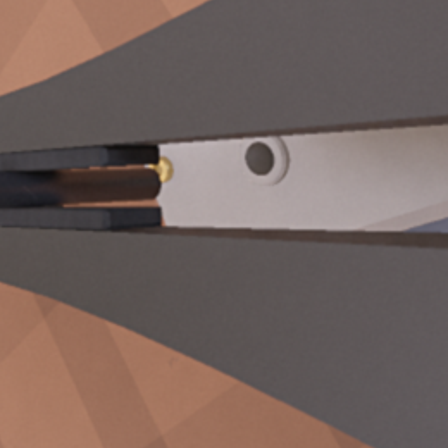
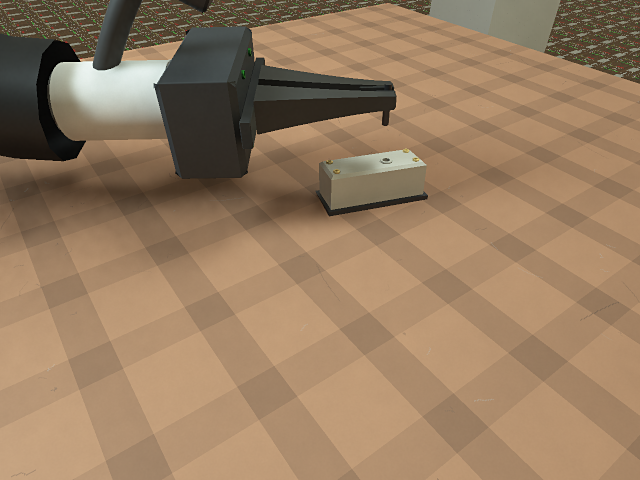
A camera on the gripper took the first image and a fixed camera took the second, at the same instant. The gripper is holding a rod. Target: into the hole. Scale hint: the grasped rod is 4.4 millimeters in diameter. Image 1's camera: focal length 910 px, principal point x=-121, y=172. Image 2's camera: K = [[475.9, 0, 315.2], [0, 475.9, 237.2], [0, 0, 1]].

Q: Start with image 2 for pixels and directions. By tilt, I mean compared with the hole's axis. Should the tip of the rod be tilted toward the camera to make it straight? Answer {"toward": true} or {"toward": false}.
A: {"toward": true}
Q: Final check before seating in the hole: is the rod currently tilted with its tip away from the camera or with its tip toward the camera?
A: It is tilted with its tip 6.7° away from the camera.
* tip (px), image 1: x=149, y=183
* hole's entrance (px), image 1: x=259, y=158
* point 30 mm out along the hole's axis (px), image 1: x=105, y=189
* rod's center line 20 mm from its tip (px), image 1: x=27, y=188
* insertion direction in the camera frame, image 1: [0.87, -0.14, 0.48]
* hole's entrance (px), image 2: x=386, y=159
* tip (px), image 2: x=385, y=124
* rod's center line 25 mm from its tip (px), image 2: x=388, y=86
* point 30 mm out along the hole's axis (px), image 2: x=389, y=115
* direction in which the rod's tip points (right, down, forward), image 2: [0.02, 0.75, 0.66]
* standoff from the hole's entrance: 24.5 mm
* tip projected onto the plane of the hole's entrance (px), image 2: x=382, y=159
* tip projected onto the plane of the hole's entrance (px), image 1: x=273, y=158
